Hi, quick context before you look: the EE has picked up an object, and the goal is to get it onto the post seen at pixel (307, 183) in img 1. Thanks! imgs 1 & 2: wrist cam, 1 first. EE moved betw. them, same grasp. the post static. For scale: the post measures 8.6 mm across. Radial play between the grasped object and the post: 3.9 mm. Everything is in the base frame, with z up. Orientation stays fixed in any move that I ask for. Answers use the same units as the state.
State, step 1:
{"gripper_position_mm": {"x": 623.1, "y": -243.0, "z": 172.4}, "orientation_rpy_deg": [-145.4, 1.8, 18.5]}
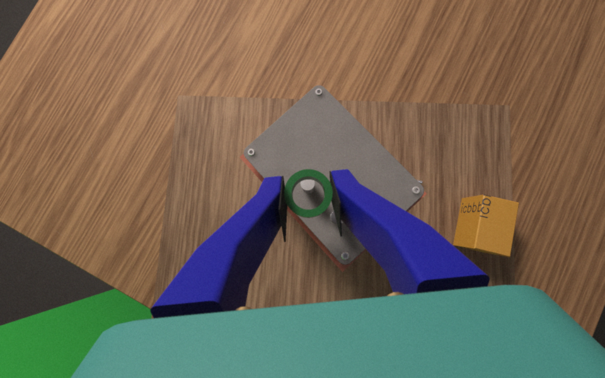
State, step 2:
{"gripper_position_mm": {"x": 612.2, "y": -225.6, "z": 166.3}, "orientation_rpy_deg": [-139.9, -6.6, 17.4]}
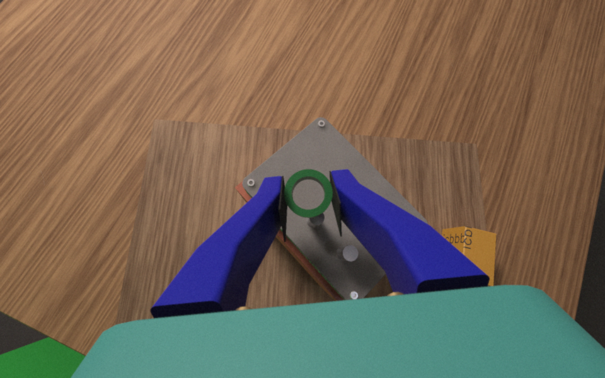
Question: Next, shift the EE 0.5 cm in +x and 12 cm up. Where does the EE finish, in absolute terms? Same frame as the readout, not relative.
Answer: {"x": 617.2, "y": -225.6, "z": 286.3}
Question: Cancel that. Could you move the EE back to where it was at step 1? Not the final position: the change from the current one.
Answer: {"x": 10.9, "y": -17.4, "z": 6.1}
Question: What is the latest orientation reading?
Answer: [-139.9, -6.6, 17.4]
